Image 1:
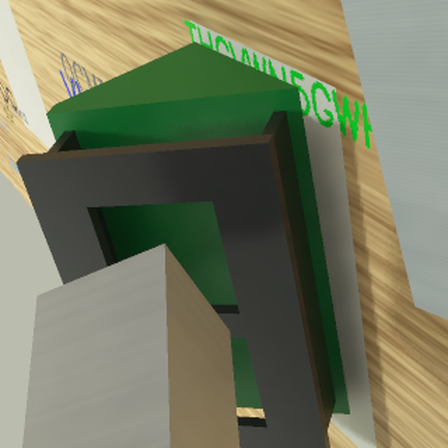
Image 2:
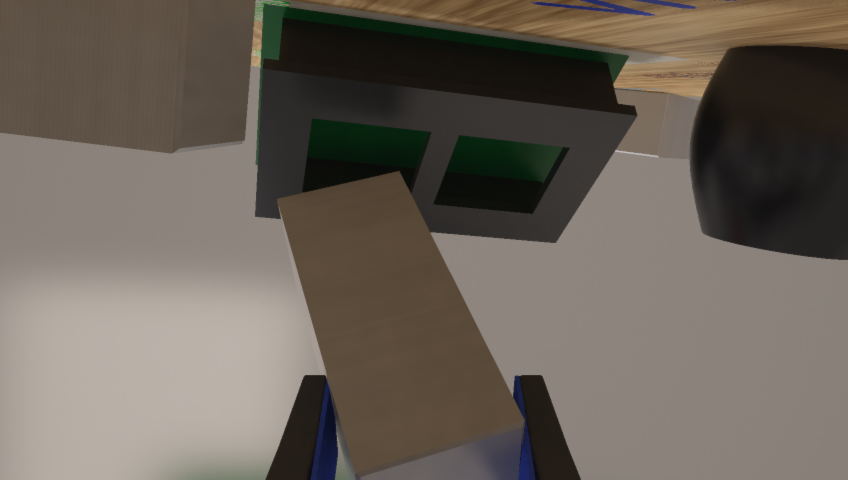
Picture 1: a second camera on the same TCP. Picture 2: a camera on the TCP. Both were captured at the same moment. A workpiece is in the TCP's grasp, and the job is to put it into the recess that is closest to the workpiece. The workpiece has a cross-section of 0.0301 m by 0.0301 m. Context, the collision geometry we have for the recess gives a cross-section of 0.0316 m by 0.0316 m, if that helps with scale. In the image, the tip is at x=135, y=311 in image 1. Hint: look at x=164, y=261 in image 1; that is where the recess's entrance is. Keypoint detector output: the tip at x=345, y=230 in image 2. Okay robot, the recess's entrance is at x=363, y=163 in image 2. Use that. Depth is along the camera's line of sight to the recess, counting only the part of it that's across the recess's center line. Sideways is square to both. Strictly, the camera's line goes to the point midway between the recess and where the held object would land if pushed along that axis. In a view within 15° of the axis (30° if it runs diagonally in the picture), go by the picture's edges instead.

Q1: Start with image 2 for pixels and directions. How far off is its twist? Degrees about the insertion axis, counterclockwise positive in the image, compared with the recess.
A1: +12.1
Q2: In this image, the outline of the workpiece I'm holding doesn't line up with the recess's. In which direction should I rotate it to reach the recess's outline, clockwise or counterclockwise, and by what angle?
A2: Clockwise, 12.1°.
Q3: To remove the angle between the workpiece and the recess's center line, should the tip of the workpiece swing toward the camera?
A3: Yes
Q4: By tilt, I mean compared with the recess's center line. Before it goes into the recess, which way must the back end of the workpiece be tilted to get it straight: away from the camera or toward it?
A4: The back end must be tilted 16.0° away from the camera.
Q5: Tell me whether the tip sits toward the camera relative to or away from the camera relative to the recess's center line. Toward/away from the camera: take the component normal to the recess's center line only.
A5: Toward
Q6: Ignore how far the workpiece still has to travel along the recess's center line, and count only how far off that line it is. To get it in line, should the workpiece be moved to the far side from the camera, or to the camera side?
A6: To the far side from the camera, 5 mm.
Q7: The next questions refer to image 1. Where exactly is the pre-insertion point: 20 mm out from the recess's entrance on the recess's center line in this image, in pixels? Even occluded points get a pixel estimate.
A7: x=134, y=313
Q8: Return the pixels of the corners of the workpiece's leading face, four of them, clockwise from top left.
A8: x=41, y=294, x=163, y=244, x=225, y=327, x=112, y=367
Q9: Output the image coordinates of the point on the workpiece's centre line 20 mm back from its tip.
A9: x=135, y=386
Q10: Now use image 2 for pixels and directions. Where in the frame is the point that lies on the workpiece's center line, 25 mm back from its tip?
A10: x=370, y=297
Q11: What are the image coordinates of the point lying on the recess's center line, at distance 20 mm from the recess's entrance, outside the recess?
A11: x=363, y=222
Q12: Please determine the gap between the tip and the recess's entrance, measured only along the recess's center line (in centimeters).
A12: 2.6
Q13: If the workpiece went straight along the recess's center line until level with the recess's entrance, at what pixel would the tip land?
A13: x=347, y=152
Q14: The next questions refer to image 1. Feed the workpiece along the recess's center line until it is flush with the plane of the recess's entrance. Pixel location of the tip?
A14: x=174, y=242
